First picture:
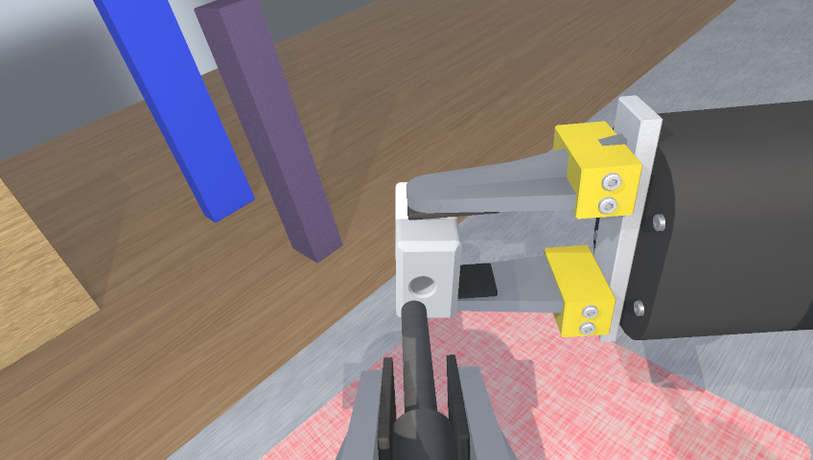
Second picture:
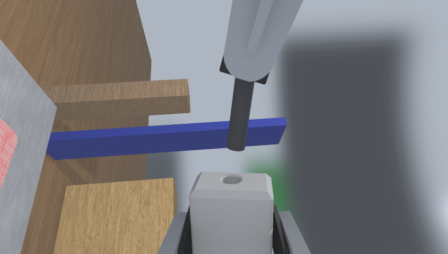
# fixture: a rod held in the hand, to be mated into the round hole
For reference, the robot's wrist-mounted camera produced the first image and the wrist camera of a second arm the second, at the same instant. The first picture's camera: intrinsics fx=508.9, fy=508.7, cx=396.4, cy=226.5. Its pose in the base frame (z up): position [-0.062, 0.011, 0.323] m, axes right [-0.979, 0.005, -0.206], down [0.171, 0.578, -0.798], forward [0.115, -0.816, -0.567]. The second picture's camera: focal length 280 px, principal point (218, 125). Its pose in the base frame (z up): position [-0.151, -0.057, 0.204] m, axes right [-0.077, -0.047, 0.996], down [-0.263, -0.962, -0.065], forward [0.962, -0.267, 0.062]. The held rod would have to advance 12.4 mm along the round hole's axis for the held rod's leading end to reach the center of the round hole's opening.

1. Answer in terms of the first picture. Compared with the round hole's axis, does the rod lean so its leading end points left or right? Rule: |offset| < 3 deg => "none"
none
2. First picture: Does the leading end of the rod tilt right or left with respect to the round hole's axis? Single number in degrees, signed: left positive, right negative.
1.1
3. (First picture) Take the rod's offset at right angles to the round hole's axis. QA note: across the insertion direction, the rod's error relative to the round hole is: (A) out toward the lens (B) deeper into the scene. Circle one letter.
A
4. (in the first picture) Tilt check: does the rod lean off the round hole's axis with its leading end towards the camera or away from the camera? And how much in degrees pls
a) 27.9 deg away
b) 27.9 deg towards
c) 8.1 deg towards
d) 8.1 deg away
d
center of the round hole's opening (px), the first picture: (422, 287)
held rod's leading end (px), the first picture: (413, 311)
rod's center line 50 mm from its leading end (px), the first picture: (424, 455)
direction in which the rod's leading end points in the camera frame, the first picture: [-0.01, -0.44, 0.90]
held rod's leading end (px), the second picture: (235, 147)
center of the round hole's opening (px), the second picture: (231, 178)
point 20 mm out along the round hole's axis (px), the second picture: (230, 131)
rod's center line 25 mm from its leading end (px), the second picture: (243, 86)
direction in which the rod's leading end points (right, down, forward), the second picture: [-0.11, 0.95, 0.29]
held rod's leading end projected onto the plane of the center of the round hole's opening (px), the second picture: (235, 175)
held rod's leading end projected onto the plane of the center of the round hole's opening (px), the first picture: (412, 283)
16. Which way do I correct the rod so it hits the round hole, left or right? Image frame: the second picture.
left
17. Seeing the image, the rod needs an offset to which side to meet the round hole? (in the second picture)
The left
